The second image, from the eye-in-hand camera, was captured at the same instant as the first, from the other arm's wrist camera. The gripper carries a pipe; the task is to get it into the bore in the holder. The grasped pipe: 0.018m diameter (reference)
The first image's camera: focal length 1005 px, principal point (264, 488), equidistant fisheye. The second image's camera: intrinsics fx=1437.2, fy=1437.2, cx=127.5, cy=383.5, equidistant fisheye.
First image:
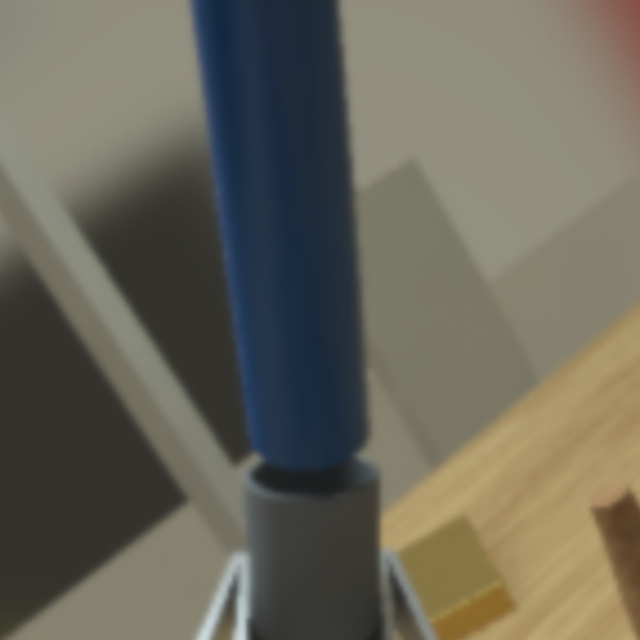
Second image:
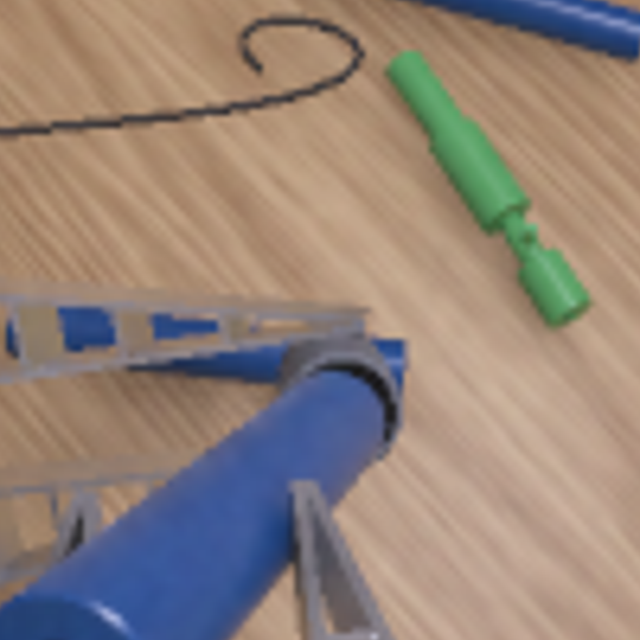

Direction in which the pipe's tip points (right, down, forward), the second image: [0.33, -0.17, 0.93]
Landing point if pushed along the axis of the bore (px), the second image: (330, 416)
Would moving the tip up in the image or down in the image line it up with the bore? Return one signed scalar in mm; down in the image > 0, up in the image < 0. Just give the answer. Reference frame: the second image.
-0.4
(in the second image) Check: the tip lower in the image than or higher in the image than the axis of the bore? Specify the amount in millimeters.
0.4 mm lower
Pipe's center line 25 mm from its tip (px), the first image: (295, 282)
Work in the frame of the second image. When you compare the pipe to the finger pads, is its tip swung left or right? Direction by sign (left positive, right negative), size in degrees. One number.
-17
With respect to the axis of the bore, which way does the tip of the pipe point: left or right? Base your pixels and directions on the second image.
Right
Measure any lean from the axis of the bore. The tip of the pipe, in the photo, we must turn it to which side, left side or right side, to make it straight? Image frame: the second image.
left
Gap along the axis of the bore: 6.9 mm
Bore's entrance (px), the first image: (311, 472)
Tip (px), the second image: (332, 425)
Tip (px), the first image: (310, 434)
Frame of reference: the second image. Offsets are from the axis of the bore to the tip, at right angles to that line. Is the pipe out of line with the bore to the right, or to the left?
left
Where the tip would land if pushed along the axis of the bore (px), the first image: (311, 477)
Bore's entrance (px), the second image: (342, 414)
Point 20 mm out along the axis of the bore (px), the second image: (349, 440)
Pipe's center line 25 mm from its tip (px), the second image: (299, 457)
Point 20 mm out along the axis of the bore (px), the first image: (307, 346)
